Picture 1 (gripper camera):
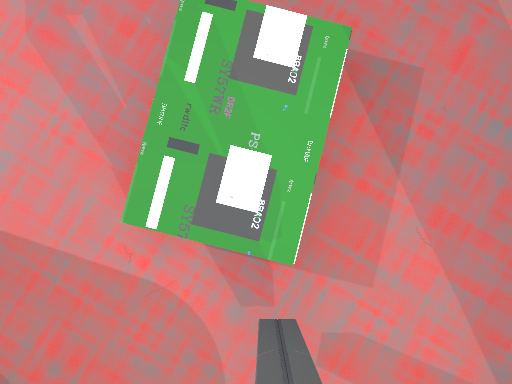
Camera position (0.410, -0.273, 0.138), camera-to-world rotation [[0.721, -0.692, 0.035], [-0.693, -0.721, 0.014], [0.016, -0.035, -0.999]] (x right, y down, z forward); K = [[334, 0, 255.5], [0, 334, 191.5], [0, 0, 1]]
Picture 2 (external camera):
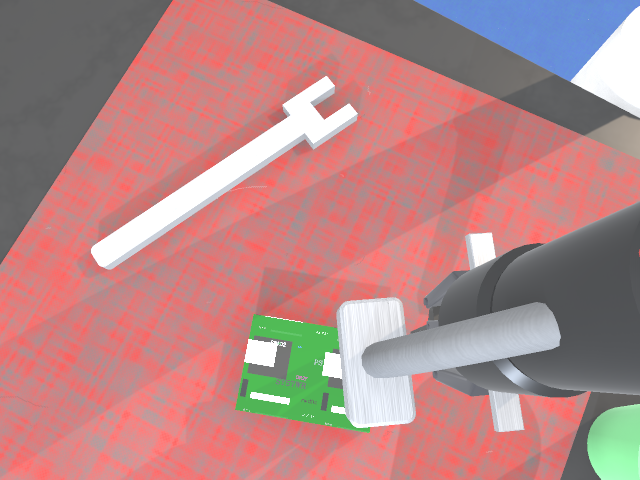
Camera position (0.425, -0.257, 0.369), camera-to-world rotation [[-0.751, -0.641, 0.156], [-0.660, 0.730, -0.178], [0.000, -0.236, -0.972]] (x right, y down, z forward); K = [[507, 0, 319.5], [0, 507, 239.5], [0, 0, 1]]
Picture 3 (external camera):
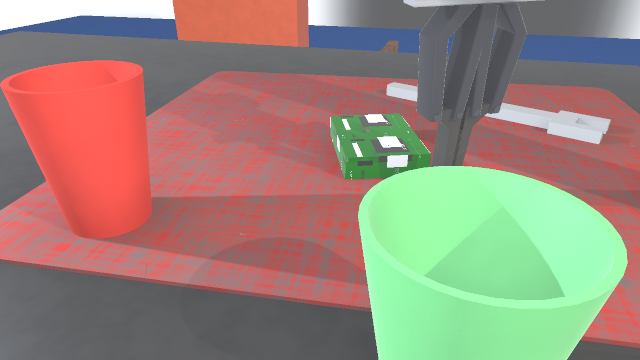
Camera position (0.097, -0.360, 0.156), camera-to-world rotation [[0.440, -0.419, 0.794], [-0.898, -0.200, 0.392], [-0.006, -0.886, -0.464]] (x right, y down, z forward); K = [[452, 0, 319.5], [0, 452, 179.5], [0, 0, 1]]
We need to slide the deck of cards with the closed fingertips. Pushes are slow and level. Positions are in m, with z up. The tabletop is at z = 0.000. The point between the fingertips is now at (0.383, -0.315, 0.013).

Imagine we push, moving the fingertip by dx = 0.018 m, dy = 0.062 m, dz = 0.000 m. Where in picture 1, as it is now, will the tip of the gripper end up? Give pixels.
(195, 181)

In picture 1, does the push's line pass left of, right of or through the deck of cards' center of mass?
Left of it

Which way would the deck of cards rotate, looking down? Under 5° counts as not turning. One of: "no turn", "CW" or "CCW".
CW
